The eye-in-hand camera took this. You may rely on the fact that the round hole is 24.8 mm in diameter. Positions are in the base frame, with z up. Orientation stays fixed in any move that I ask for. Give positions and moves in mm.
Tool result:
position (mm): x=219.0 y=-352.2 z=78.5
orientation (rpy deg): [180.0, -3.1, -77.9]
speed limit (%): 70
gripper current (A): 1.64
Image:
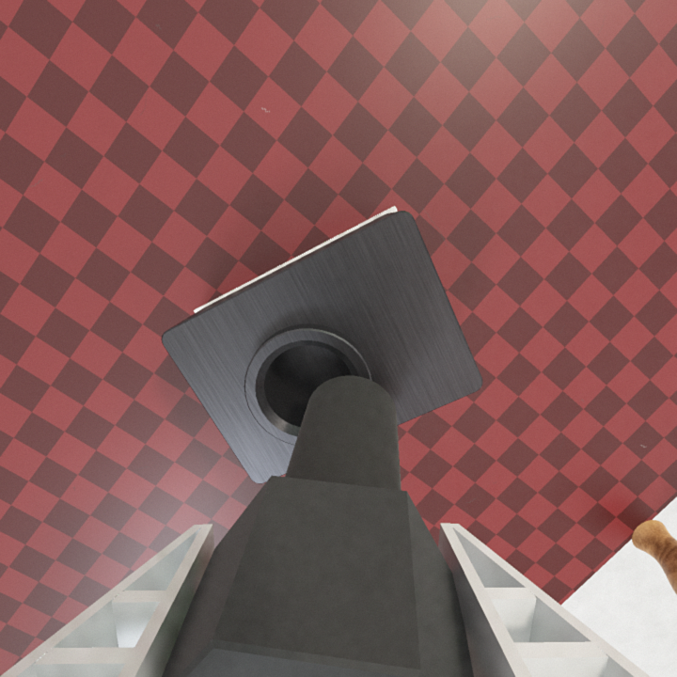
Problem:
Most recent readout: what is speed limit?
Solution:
70%
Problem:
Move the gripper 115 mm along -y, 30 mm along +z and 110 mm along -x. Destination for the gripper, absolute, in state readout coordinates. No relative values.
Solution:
x=109.0 y=-467.2 z=108.5
